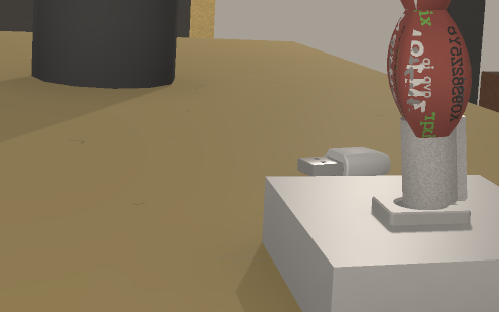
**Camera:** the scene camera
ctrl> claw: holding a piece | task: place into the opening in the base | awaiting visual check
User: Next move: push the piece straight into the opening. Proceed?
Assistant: No. Swing the piece's tail end 6° right, pivoting on its bottom. Twist it 10° counterclockwise, as seen from its tail end. Move the piece 2.0 mm left and 29.9 mm away from the camera. Then guide it straight in.
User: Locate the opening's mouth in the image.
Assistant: x=421, y=202
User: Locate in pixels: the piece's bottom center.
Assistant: x=430, y=201
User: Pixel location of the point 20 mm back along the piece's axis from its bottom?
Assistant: x=428, y=107
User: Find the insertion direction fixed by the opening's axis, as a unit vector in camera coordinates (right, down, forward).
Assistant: [-0.08, 0.99, 0.13]
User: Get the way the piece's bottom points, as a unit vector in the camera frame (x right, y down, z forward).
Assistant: [0.02, 0.99, 0.13]
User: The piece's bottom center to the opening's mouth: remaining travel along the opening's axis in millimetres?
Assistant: 8.1 mm
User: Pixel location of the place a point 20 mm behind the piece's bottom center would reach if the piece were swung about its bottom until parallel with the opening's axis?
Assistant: x=437, y=108
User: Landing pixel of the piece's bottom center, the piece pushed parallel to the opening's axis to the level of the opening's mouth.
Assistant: x=427, y=238
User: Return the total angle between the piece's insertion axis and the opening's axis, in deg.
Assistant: 6
